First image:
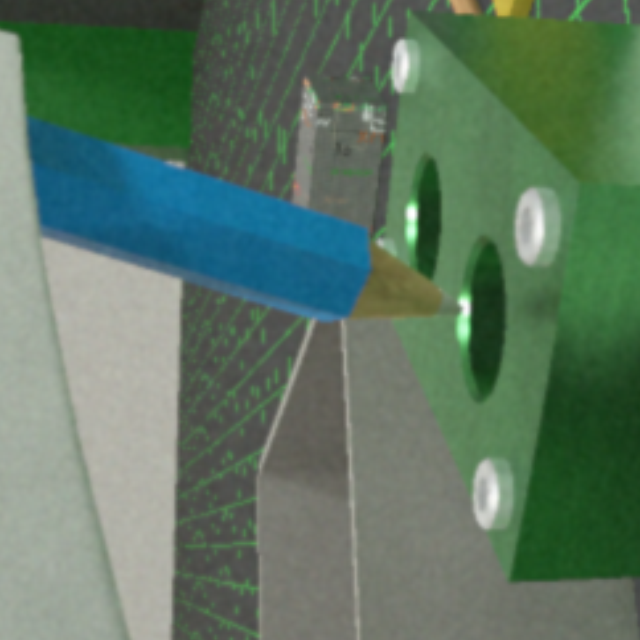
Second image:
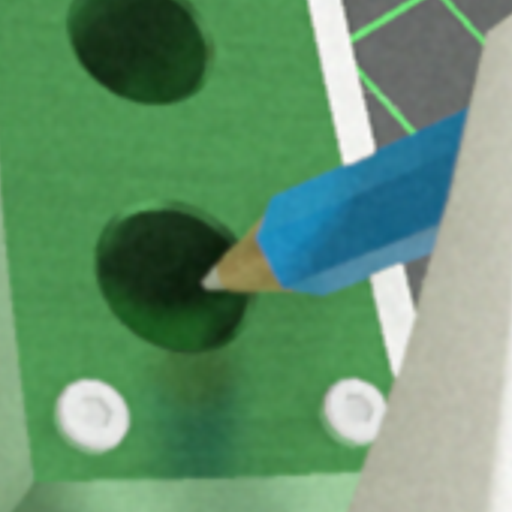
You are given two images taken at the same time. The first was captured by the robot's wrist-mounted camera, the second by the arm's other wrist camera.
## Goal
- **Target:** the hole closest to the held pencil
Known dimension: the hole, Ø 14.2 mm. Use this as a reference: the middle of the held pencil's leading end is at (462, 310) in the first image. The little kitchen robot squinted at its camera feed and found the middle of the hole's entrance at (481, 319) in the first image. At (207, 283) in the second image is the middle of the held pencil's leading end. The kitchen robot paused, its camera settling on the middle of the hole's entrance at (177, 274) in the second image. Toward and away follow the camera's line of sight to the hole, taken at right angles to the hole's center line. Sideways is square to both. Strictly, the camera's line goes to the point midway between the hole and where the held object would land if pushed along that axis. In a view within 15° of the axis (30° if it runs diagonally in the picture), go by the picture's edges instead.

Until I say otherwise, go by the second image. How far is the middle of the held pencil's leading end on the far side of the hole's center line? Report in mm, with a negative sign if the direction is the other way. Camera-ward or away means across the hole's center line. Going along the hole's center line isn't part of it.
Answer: 0

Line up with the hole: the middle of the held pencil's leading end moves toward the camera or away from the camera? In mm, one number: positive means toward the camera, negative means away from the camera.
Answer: 0

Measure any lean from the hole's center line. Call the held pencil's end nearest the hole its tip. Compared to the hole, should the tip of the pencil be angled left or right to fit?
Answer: Right.

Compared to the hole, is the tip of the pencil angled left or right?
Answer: Left.
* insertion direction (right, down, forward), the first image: [1.00, 0.05, 0.07]
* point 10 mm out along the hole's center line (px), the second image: (213, 224)
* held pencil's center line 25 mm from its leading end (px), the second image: (406, 200)
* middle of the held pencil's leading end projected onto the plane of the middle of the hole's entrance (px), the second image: (198, 295)
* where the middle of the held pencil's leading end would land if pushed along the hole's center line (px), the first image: (489, 311)

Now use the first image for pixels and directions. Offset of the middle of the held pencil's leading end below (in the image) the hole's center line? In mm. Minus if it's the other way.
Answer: -1

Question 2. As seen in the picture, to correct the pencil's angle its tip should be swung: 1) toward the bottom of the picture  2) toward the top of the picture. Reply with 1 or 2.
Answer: 2

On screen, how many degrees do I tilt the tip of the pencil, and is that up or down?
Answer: 13°, up
